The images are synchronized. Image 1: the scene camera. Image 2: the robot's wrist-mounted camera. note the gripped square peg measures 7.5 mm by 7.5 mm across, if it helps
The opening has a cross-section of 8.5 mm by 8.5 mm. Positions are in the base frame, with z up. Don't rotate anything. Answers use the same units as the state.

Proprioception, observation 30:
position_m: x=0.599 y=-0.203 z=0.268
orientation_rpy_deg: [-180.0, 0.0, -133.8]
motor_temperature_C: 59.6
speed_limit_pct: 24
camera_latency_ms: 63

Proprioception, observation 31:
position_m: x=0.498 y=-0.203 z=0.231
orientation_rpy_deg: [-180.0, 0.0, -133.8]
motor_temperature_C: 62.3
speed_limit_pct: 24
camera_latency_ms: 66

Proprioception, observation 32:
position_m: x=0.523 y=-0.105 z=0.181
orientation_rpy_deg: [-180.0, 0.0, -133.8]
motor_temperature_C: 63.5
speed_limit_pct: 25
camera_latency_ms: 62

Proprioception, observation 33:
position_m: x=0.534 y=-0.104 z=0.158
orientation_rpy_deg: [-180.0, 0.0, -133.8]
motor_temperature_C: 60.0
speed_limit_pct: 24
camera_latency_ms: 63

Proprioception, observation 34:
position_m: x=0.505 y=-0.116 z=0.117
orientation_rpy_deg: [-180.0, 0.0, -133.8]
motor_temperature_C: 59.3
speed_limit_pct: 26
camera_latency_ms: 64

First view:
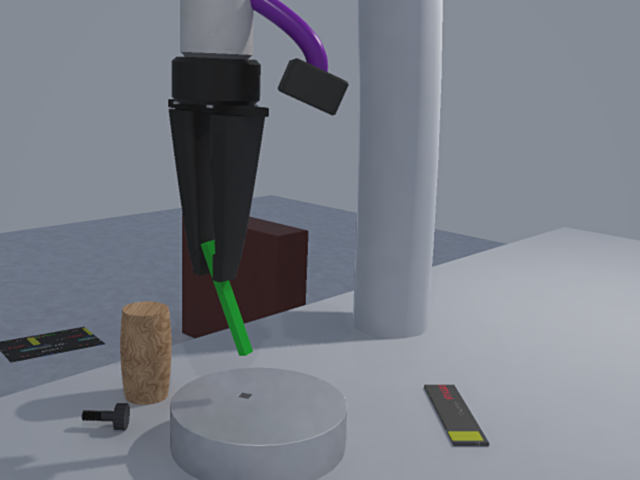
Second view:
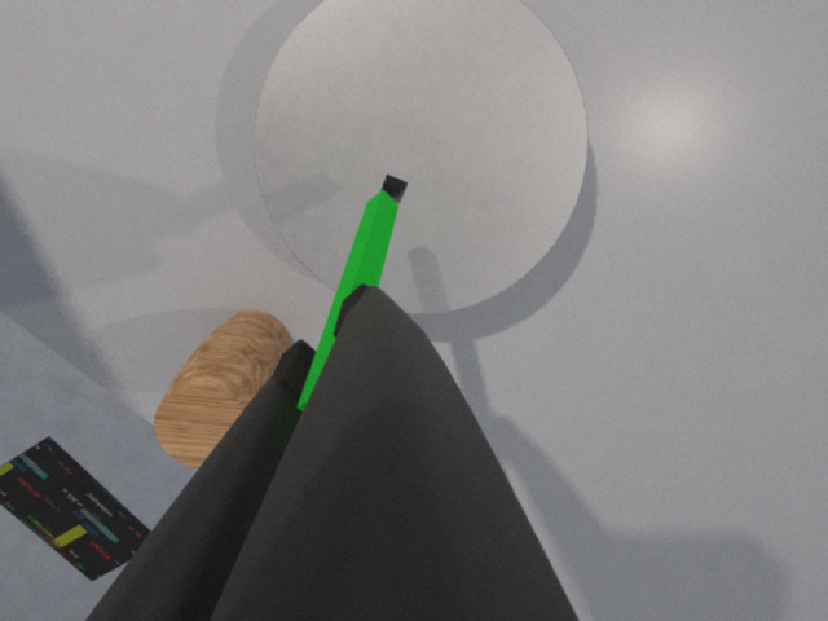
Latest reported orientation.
[-180.0, 0.0, -133.8]
